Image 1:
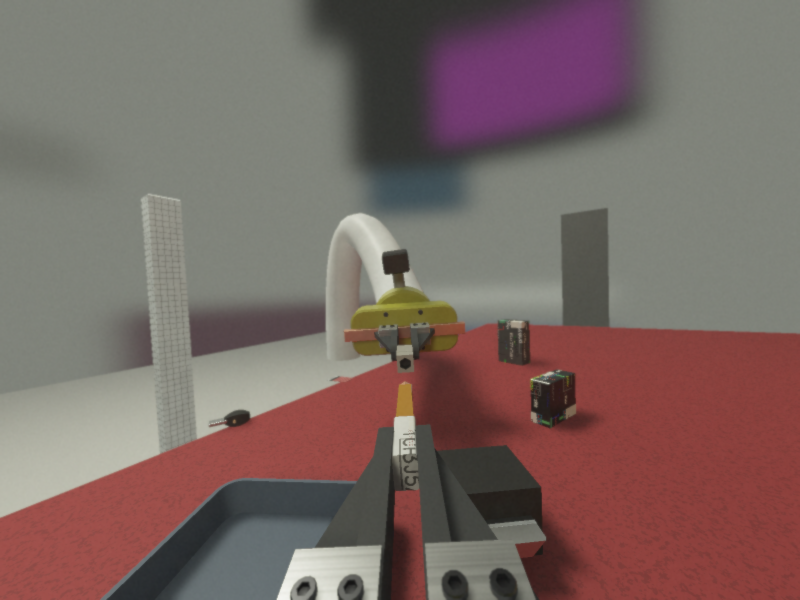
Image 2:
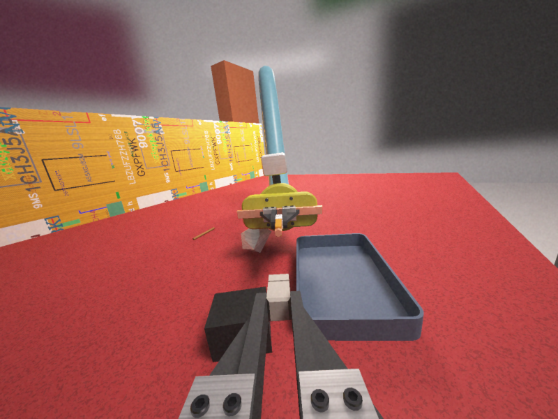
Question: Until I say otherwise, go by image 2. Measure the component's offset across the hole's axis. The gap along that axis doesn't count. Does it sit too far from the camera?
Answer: No.
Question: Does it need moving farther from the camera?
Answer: Yes.
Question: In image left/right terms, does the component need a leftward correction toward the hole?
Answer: No
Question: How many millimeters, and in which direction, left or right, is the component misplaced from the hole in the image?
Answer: 1.2 mm, left
